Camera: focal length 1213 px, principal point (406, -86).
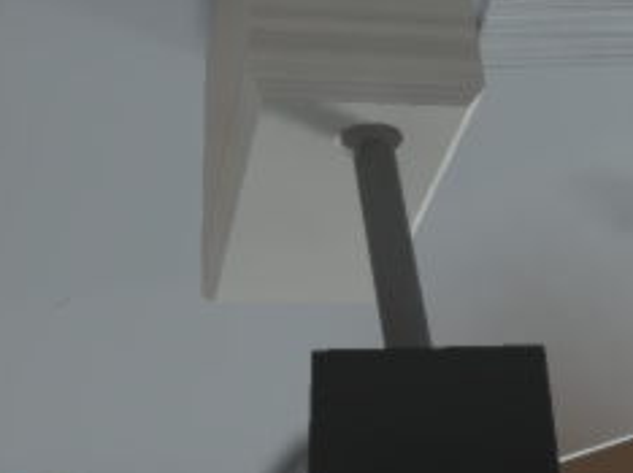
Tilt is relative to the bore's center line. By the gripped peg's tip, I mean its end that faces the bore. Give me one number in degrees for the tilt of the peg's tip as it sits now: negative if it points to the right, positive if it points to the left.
+5°
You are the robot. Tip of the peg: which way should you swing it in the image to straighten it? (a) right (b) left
a
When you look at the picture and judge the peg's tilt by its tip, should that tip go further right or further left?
The tip should go further right.
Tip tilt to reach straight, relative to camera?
5° away from the camera.
